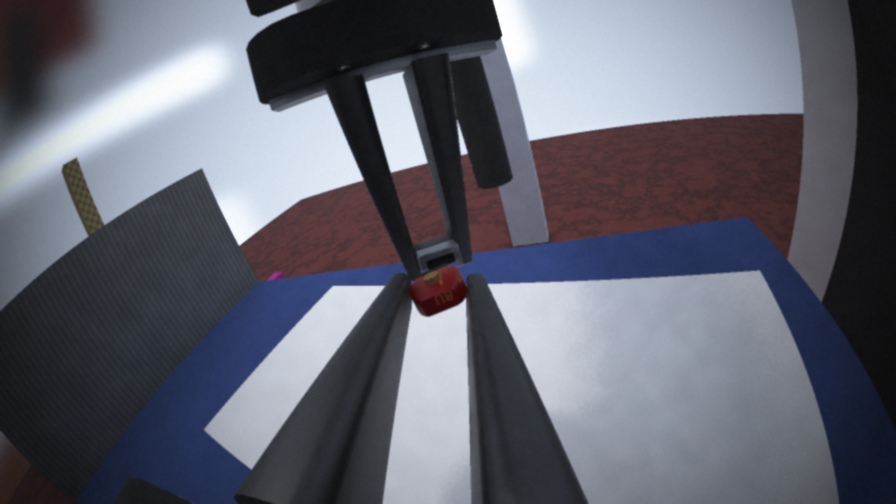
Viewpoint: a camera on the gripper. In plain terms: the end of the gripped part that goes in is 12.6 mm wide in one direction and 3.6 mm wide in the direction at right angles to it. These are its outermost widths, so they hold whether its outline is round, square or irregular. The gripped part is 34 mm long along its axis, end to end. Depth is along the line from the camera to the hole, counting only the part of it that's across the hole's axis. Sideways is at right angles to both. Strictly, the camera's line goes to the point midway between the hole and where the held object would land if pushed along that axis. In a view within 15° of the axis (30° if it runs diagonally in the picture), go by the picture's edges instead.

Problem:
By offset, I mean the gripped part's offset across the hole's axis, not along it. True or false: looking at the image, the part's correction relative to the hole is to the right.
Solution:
True
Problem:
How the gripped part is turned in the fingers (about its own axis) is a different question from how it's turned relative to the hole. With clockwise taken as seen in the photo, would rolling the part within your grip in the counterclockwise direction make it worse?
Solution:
Yes
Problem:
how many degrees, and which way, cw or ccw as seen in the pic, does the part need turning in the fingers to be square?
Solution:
22° cw
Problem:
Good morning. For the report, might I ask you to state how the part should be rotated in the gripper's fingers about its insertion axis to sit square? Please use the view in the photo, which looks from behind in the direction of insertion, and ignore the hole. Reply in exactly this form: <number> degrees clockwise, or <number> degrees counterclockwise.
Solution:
22 degrees clockwise
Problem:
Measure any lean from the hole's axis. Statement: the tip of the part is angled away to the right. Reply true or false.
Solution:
true
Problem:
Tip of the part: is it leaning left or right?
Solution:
Right.
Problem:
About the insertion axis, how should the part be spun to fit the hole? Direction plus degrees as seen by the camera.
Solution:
CW 7°
